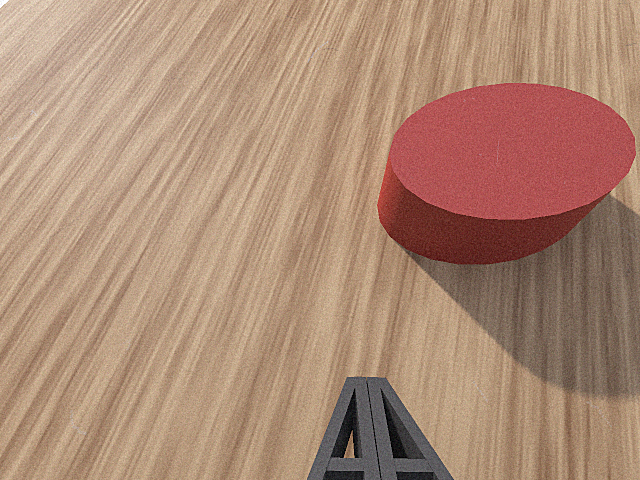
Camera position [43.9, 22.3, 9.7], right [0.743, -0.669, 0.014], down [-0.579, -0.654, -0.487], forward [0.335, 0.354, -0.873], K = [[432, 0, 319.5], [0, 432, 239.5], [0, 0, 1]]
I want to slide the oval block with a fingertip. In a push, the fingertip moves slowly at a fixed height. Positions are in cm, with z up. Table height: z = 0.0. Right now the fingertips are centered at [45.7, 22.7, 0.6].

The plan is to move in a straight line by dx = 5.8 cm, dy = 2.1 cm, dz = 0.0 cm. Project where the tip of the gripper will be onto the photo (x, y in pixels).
[464, 181]

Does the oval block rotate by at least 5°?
Yes.

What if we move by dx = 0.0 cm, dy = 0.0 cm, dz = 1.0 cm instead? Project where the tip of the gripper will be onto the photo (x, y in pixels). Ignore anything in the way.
[370, 389]
